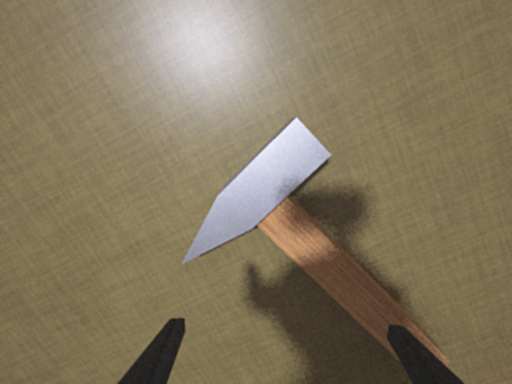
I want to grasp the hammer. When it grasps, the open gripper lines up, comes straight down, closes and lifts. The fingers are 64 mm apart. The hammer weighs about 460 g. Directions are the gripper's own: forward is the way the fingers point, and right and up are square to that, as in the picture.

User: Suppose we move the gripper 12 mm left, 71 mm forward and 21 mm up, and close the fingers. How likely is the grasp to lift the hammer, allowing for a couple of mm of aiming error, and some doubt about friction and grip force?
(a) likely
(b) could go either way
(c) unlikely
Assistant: b
